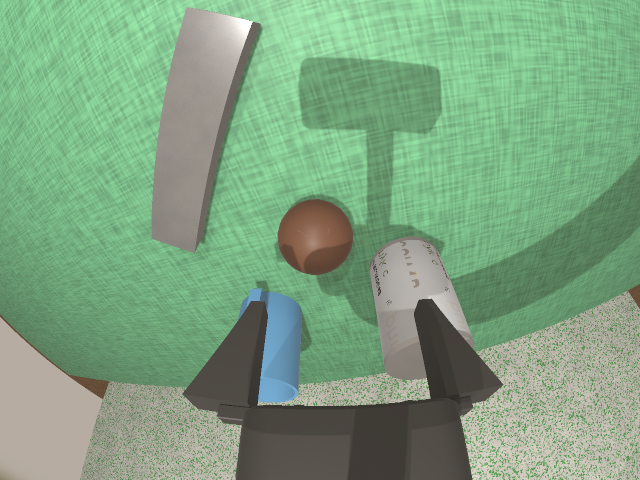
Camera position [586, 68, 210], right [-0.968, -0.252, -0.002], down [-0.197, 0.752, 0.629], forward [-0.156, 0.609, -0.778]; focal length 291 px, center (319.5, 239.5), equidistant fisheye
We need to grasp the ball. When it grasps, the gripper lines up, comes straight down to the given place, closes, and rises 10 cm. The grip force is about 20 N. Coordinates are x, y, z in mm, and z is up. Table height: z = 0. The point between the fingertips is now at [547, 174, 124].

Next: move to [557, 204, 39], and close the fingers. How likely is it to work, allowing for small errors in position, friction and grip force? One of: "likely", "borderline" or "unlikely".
borderline

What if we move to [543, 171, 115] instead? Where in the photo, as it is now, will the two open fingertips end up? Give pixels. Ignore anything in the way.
[277, 291] and [421, 289]

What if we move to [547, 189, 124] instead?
[263, 325] and [402, 323]

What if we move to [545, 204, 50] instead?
[277, 253] and [377, 253]

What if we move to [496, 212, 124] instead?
[341, 357] and [453, 349]
